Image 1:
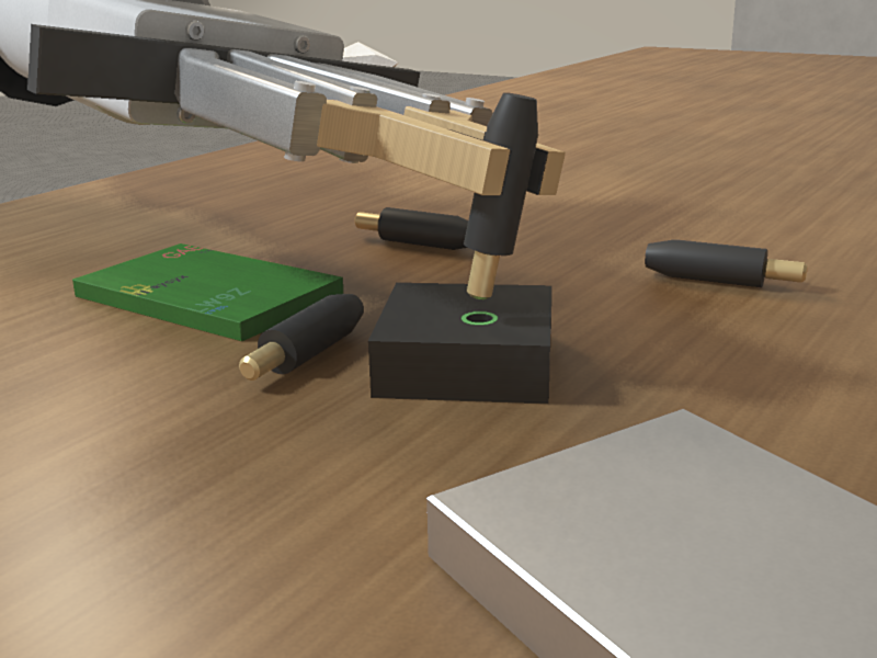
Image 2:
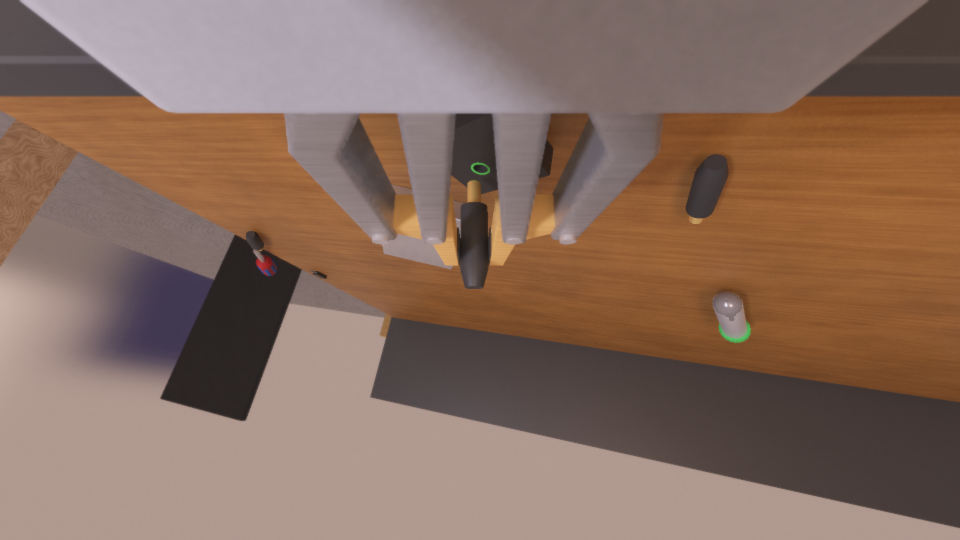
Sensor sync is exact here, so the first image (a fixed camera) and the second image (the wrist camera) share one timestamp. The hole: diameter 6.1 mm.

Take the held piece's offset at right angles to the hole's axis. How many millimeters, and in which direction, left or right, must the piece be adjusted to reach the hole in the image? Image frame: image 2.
1.4 mm, right

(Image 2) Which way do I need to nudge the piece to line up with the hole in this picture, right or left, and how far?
Right, 1.4 mm

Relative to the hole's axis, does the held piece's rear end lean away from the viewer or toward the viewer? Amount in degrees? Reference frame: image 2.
5° away

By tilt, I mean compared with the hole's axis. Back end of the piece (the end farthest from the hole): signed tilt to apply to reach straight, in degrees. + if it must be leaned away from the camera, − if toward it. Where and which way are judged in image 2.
-5°

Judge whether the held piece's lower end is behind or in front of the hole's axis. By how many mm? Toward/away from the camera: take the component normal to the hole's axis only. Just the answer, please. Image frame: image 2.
1.5 mm behind

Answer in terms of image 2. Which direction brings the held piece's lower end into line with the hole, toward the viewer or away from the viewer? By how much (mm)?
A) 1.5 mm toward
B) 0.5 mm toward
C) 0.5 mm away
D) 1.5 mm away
A

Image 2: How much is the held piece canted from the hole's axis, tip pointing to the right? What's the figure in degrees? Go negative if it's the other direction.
-11

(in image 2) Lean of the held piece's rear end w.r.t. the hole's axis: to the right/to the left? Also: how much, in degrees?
11° right
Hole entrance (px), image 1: (479, 318)
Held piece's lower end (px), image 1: (478, 296)
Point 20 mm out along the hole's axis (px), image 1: (479, 230)
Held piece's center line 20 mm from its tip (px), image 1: (497, 207)
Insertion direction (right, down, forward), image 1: [0.02, 0.93, 0.37]
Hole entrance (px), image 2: (480, 168)
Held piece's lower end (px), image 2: (474, 181)
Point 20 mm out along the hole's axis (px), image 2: (471, 211)
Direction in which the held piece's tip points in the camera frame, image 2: [0.00, -0.97, 0.25]
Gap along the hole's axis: 5.8 mm
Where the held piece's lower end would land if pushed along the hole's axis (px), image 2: (476, 170)
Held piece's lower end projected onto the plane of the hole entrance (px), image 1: (478, 321)
